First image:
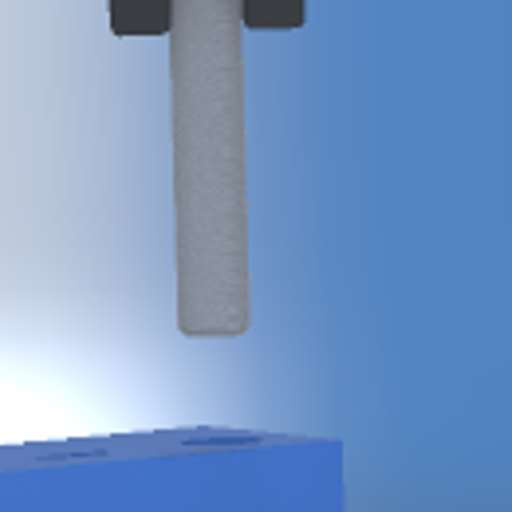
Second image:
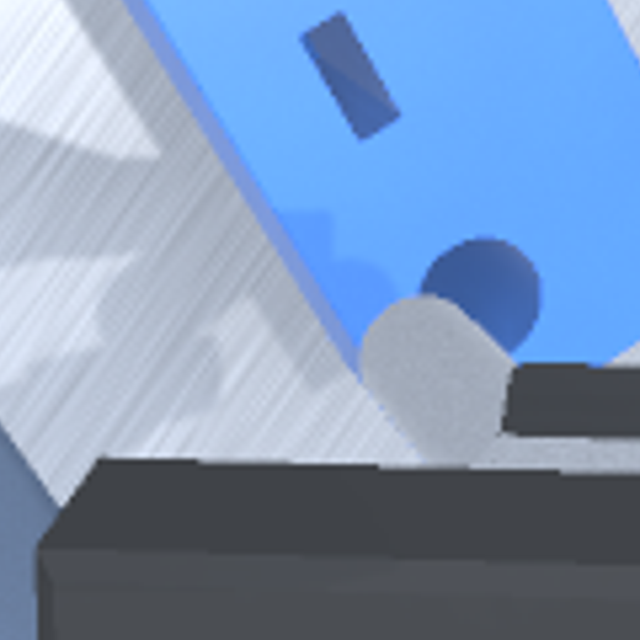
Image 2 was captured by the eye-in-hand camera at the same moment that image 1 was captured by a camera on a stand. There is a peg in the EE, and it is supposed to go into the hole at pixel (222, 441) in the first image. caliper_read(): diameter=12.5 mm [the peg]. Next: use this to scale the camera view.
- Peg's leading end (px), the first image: [214, 335]
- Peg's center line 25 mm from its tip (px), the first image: [210, 190]
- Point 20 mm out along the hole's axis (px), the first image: [218, 329]
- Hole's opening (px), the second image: [480, 301]
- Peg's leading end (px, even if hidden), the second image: [415, 350]
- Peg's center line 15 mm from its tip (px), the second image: [458, 397]
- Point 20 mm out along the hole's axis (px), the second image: [538, 355]
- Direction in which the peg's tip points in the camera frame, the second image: [-0.37, -0.22, 0.90]
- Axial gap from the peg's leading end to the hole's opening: 20 mm
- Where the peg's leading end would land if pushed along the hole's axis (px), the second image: [366, 296]
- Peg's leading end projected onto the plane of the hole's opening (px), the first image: [217, 448]
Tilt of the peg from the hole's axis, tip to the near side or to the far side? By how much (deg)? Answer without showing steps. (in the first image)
0.0°
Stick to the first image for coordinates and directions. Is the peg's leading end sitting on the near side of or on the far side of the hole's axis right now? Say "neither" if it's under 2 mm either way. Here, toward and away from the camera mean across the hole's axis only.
Near side
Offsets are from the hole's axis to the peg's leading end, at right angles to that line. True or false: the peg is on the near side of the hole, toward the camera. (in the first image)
True
